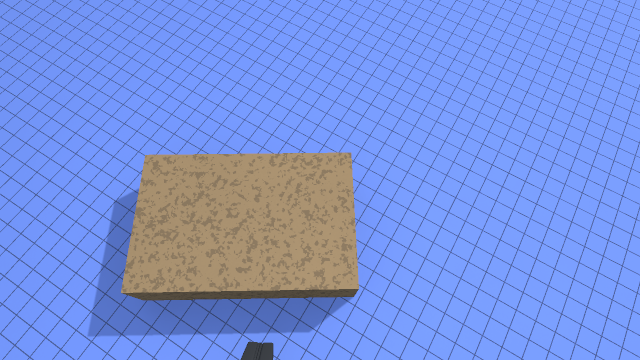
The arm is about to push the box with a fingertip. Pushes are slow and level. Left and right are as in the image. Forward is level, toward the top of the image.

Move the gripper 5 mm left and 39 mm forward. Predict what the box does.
It slides along with almost no turn.

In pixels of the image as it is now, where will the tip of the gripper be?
(253, 259)

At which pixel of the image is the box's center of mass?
(248, 225)

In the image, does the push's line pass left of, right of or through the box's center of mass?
Through it
